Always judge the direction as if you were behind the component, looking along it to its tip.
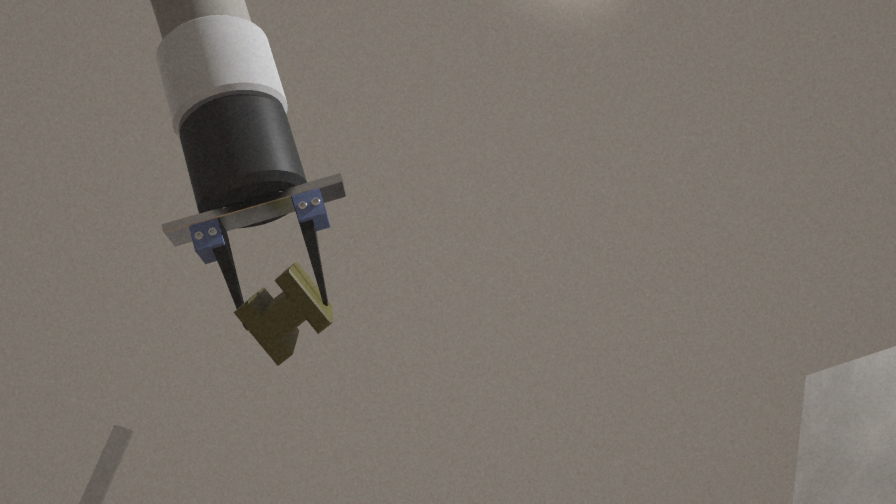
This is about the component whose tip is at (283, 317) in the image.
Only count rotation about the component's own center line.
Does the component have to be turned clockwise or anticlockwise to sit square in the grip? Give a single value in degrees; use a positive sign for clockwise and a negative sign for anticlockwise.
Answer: -21
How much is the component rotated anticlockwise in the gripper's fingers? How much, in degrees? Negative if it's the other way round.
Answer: -21
